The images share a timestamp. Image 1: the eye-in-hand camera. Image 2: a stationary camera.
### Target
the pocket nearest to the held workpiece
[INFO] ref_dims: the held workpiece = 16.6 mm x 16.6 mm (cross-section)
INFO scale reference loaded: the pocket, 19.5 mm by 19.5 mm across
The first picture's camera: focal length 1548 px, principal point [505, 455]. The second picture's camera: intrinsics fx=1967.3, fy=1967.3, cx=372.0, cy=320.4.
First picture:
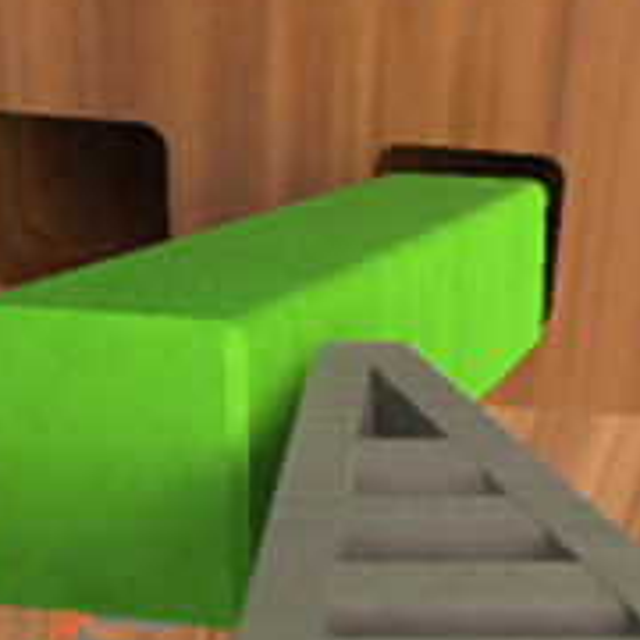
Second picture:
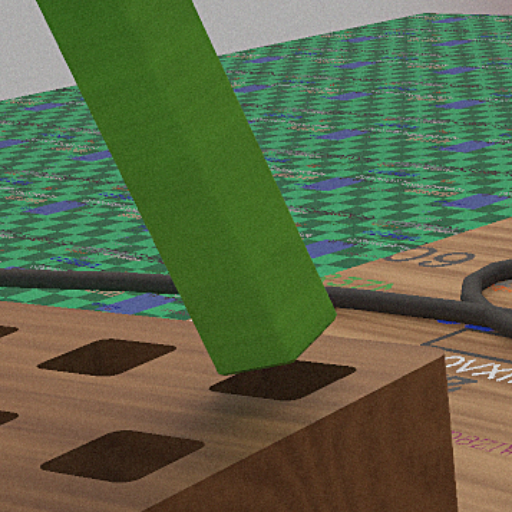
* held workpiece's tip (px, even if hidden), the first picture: [463, 259]
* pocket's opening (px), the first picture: [465, 239]
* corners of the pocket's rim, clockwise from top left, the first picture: [374, 140], [568, 156], [549, 332], [367, 318]
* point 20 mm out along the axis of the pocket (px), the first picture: [460, 318]
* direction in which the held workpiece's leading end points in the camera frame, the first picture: [0.22, -0.26, 0.94]
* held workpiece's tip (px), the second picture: [279, 347]
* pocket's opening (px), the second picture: [282, 378]
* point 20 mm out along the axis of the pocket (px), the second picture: [270, 263]
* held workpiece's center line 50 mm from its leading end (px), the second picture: [151, 77]
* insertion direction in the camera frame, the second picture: [0.09, 0.96, 0.26]
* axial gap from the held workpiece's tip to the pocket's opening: 0.55 cm
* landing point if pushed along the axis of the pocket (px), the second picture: [282, 379]
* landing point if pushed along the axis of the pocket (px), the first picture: [464, 239]
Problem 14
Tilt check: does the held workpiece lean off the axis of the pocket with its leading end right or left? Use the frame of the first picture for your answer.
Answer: right
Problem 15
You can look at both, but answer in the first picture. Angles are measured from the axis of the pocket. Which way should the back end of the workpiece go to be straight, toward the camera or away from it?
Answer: Away from the camera, by 13°.
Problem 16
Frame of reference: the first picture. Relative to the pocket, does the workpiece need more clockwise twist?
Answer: Yes.
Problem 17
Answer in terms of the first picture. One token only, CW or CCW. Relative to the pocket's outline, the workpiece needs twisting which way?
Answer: CW
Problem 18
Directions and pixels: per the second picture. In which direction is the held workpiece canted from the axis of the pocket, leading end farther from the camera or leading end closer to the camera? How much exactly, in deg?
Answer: farther, 3°
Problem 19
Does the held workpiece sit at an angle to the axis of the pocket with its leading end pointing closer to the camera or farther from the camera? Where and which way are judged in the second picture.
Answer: farther
